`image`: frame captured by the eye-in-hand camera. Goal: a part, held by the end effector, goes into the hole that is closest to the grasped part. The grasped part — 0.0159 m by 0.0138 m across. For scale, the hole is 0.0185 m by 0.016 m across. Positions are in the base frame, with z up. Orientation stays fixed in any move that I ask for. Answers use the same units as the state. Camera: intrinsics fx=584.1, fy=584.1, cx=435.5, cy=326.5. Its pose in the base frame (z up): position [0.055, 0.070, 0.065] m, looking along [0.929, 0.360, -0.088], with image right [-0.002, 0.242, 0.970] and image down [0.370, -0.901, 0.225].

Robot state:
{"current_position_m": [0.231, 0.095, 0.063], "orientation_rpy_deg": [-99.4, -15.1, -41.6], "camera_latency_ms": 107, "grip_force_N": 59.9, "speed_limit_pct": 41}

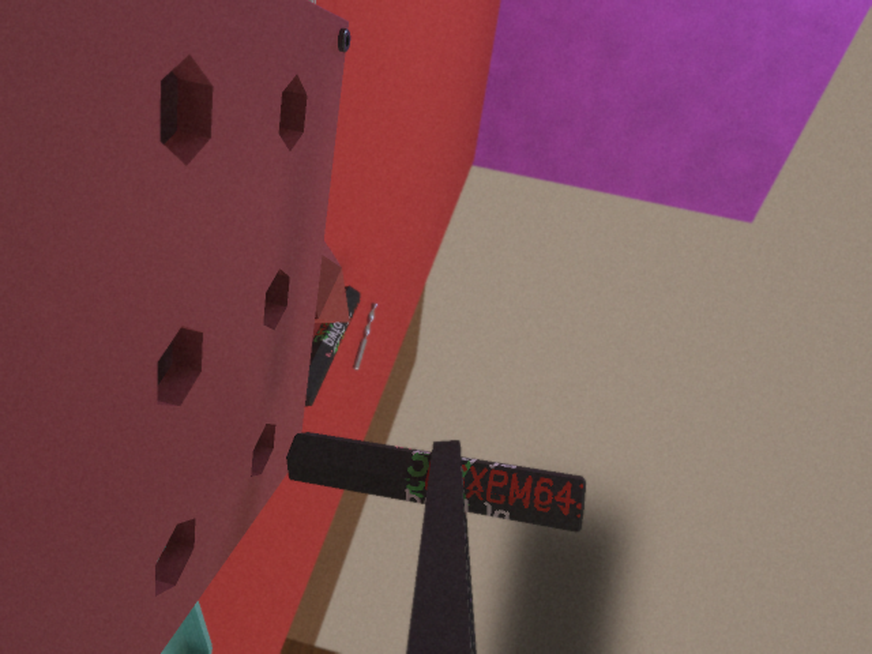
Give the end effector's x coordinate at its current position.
0.231 m
